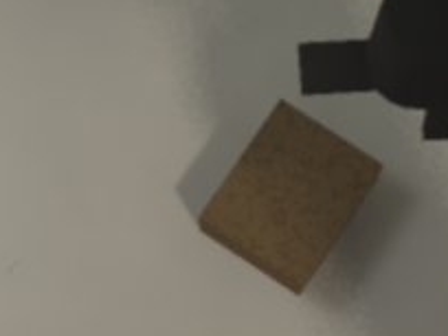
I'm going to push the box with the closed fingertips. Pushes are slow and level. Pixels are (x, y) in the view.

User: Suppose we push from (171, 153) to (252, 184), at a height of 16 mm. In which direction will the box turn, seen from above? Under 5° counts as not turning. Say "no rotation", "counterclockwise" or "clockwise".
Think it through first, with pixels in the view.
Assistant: In the view, it goes mostly right.
The center of mass is at (289, 198).
The push's line passes through the center of mass.
Pushing right, through the center of mass, slides it with almost no turn.
Answer: no rotation
